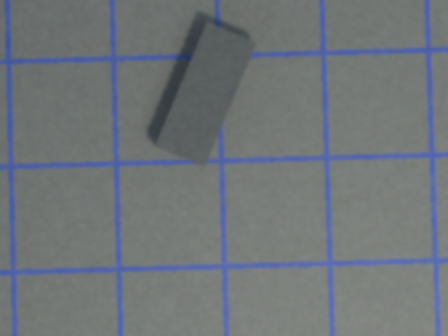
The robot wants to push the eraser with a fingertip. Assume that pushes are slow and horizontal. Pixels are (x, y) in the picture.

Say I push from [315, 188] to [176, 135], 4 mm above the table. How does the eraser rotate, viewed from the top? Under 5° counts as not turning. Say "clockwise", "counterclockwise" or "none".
clockwise
